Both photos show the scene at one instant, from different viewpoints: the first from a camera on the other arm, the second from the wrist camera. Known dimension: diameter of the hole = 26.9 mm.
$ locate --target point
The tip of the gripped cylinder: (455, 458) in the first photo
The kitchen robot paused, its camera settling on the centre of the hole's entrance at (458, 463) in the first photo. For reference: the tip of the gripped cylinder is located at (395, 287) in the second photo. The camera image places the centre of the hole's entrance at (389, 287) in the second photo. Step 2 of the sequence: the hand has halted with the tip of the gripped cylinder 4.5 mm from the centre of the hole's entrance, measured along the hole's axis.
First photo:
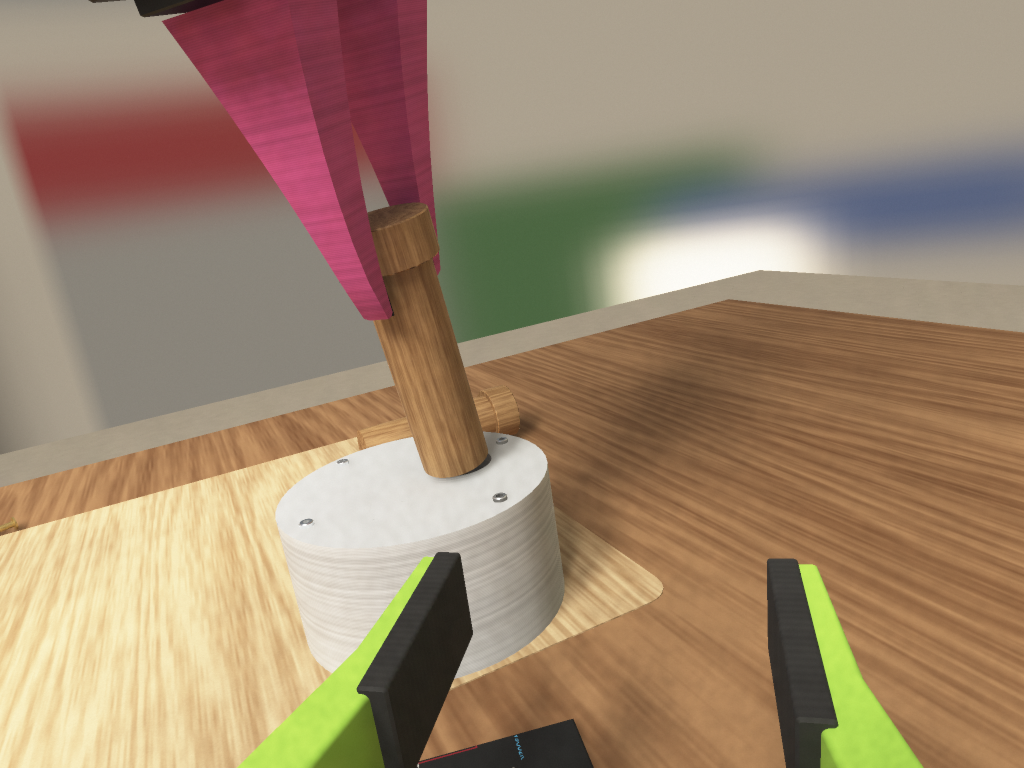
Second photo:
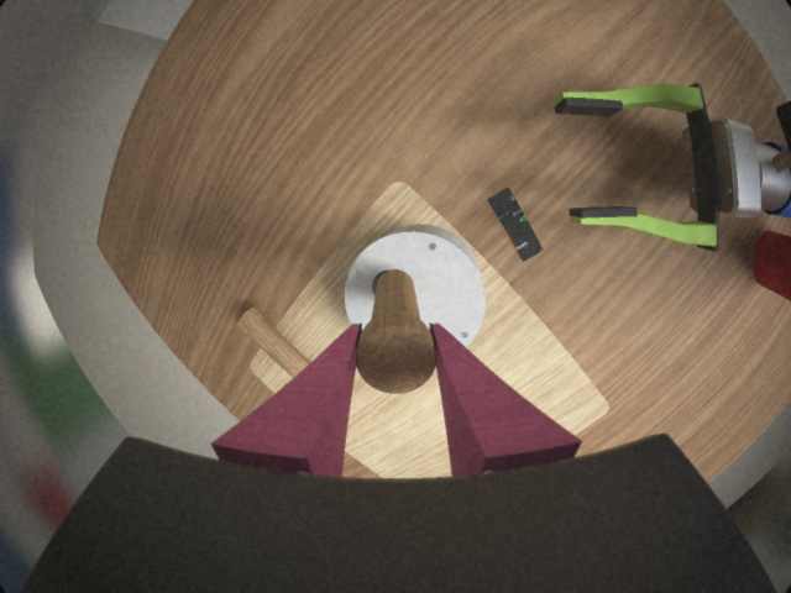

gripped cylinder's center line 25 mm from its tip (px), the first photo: (438, 404)
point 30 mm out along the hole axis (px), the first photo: (446, 393)
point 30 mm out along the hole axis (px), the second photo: (379, 302)
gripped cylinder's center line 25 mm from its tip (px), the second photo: (395, 299)
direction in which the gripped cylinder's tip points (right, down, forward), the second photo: [0.00, -0.34, 0.94]
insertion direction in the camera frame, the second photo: [0.20, -0.33, 0.92]
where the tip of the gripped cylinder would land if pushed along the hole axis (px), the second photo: (396, 285)
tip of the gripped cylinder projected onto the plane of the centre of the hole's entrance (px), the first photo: (457, 468)

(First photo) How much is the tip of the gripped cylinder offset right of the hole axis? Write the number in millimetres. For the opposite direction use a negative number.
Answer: -0.8

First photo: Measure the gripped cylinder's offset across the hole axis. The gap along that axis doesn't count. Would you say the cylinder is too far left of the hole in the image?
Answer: Yes

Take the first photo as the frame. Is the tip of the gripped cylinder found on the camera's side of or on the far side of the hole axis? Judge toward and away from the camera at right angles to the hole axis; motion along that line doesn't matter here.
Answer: camera's side

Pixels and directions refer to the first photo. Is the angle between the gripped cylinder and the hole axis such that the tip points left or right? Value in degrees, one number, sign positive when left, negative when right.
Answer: -6

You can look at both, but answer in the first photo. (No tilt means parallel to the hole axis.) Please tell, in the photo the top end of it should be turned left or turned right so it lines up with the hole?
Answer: right

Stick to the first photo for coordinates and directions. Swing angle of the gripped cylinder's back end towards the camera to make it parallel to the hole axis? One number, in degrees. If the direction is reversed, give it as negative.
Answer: -10

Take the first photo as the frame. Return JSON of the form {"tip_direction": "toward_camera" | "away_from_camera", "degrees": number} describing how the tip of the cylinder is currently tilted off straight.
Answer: {"tip_direction": "away_from_camera", "degrees": 10}
